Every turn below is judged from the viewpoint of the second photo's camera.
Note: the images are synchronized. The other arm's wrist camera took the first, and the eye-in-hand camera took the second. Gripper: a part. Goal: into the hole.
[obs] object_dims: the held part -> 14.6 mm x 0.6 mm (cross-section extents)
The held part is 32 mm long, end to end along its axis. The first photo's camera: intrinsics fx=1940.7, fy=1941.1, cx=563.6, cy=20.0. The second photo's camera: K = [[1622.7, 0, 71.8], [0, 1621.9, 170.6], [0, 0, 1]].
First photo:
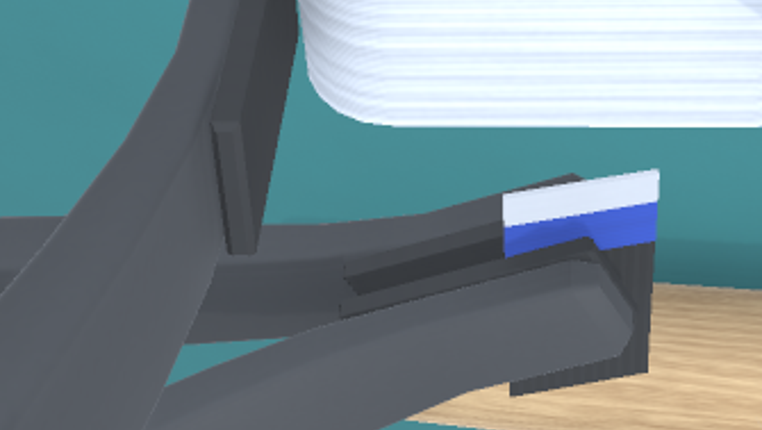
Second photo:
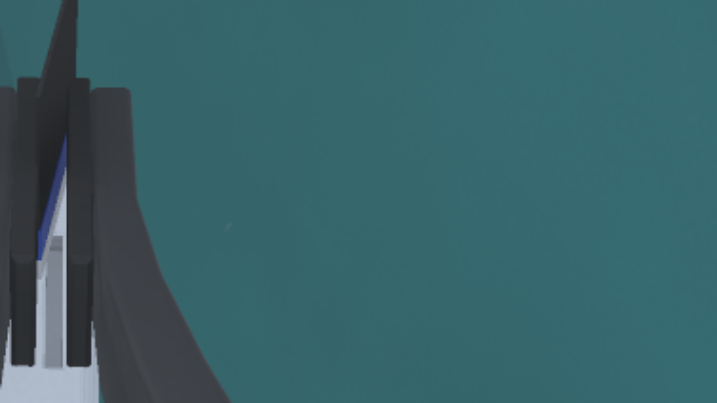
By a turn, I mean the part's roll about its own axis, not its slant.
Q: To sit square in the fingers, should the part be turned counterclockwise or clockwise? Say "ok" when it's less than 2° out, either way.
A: Counterclockwise
